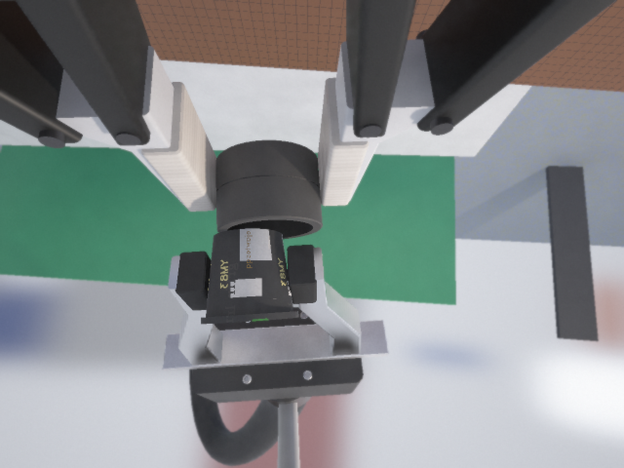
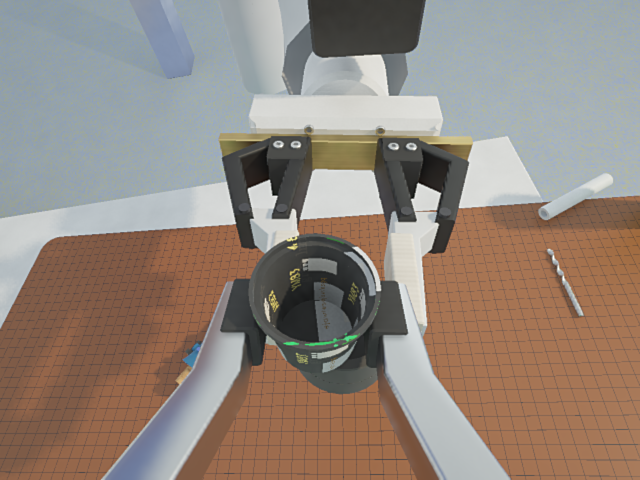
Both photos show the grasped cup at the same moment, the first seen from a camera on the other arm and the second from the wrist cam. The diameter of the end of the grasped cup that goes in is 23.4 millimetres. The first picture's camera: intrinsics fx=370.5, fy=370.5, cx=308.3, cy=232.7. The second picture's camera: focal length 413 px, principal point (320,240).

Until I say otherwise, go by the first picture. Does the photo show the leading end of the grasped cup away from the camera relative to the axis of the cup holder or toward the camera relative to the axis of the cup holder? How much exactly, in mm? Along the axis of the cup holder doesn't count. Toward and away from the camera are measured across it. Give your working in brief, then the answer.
The first picture: leading end at (248,236), cup holder at (270,230)
The second picture: leading end at (316,333), cup holder at (343,314)
Let g be the gap along the axis, d the offset away from the first picture's camera, and s the offset to the right in the first picture
s ≈ -7.6 mm
In the first picture it looks 1.7 mm out along the axis: 0.98 g + 0.22 d + 0.01 s = 1.7
In the second picture it looks -6.5 mm out along the axis: 0.44 g - 0.9 d - 0.01 s = -6.5
Solving: g = 0.2 mm, d = 7.4 mm
Answer: 7.4 mm away
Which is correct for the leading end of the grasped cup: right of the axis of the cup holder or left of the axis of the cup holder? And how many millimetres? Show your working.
Leading end at (248,236), cup holder at (270,230)
Gap along the axis ≈ 0.2 mm
Pushed straight in, it lands at (248,235)
Its miss has a component of 22.6 px left
Scale that way ≈ 2.99 px/mm
Offset = 22.6 / 2.99 = 7.6 mm
Answer: 7.6 mm left
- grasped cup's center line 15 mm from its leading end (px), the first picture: (249,279)
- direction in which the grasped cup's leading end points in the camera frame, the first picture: [-0.06, -0.98, 0.20]
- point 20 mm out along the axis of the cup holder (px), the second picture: (347,281)
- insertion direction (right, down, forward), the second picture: [0.00, 0.59, 0.81]
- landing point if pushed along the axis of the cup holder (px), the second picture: (316,334)
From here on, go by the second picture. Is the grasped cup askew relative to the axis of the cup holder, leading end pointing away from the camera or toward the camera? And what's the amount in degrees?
0°
